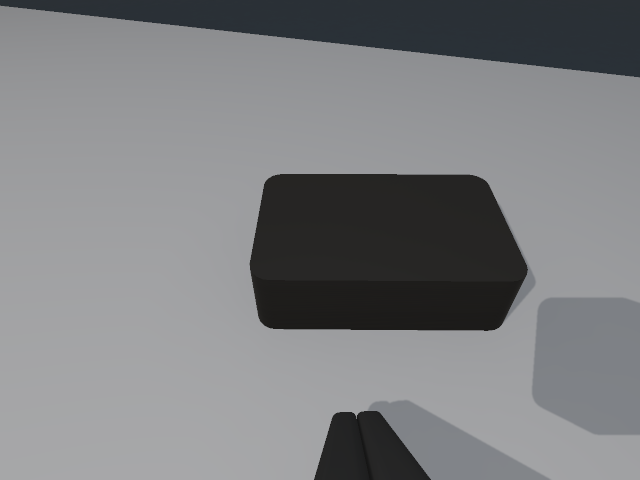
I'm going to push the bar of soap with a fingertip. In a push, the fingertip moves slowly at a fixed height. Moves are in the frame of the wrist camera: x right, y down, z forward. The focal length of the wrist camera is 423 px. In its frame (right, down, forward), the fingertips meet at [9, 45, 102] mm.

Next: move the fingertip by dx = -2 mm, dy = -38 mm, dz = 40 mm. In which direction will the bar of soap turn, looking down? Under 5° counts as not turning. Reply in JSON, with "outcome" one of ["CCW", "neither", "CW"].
{"outcome": "CW"}

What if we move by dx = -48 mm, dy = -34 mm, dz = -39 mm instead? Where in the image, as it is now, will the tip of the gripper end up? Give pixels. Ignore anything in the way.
[54, 312]

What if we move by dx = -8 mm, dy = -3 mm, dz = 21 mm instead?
[322, 384]

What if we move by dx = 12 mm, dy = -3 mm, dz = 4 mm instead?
[404, 408]

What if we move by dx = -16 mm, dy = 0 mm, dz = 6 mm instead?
[292, 416]

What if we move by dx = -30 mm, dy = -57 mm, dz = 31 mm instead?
[253, 201]

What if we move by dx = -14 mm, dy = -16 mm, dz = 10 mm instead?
[300, 349]
